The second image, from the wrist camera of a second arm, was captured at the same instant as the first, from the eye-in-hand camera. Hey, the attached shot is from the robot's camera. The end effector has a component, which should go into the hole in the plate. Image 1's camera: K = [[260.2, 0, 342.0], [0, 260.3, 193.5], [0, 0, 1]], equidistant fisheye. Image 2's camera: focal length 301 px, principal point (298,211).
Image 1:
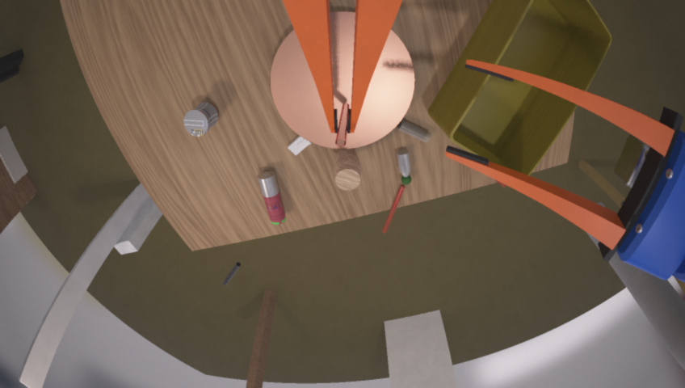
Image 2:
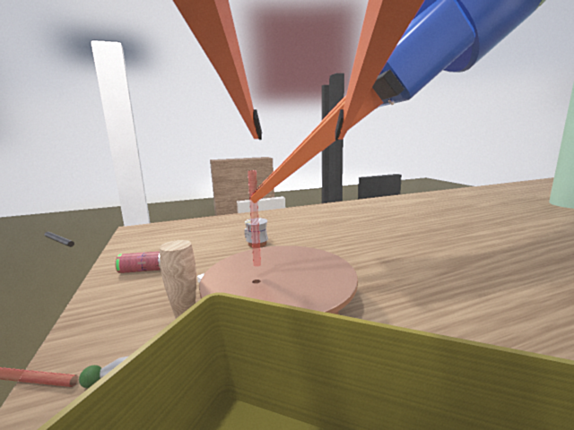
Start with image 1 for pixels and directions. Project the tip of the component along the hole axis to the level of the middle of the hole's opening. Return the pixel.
(345,103)
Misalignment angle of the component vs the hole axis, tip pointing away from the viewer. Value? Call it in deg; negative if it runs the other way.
0
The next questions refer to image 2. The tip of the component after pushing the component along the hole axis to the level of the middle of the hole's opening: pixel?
(257,276)
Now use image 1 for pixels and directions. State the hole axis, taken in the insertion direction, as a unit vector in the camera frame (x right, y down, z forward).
[0.00, -0.59, 0.81]
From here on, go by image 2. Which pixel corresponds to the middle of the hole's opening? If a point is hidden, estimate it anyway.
(256,281)
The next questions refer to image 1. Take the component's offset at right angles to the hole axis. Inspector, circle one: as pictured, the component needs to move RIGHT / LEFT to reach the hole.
Right
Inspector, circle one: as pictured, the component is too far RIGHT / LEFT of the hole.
Left
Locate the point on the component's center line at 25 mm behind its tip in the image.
(344,115)
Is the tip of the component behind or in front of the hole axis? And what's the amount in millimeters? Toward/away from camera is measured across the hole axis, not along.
in front, 1.7 mm
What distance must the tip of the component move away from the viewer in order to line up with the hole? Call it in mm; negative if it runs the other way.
1.7
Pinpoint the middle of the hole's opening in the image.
(354,103)
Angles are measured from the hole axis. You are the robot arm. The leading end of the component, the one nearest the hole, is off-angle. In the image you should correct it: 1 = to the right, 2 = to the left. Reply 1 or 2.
2
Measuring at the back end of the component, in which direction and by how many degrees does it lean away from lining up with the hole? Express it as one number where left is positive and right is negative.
+3°
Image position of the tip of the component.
(345,106)
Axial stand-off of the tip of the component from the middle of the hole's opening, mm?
10.5 mm
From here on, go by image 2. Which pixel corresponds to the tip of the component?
(257,265)
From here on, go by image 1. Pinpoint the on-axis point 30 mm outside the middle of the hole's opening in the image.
(356,114)
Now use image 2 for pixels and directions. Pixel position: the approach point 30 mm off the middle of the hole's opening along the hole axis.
(254,246)
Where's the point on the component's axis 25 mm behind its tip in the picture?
(255,236)
